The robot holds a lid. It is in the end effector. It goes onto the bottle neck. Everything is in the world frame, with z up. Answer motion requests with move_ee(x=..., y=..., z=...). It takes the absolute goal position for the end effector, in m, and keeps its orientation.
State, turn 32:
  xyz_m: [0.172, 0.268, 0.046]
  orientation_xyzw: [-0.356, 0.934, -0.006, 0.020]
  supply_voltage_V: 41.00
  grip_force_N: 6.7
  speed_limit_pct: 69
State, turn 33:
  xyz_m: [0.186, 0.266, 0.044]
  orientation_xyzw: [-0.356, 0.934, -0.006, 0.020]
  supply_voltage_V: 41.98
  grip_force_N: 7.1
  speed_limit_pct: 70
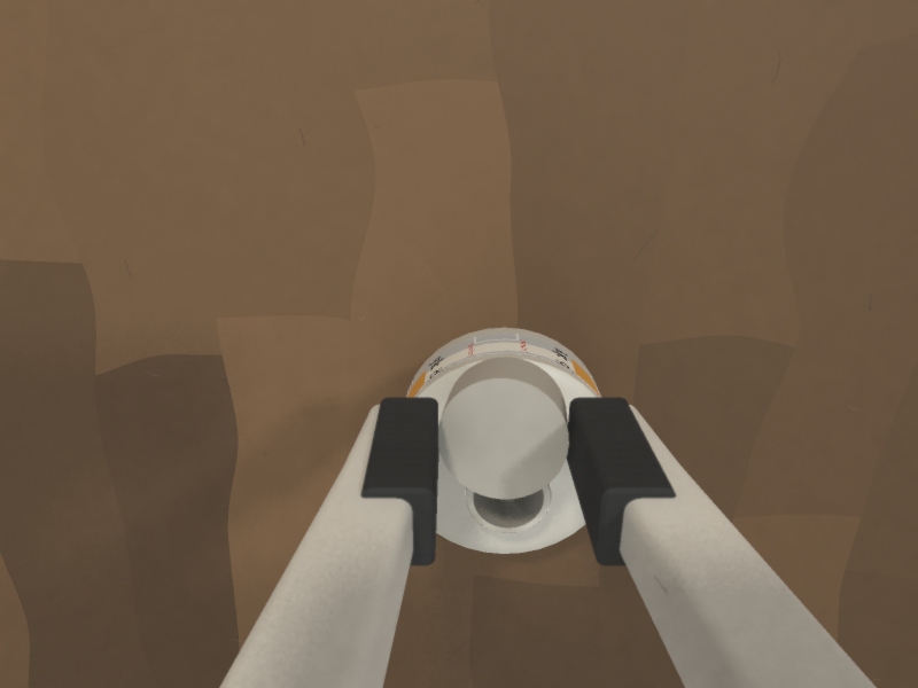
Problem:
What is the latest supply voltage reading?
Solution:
41.98 V
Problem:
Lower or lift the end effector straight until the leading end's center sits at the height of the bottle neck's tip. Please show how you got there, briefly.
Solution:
Now at [0.186, 0.266, 0.044]
Move by [0.000, 0.000, -0.003]
x: 0.186 + 0.000 = 0.186
y: 0.266 + 0.000 = 0.266
z: 0.044 - 0.003 = 0.041
Answer: move_ee(x=0.186, y=0.266, z=0.041)
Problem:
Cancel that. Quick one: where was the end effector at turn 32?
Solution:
[0.172, 0.268, 0.046]
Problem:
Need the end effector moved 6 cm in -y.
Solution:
move_ee(x=0.186, y=0.206, z=0.044)
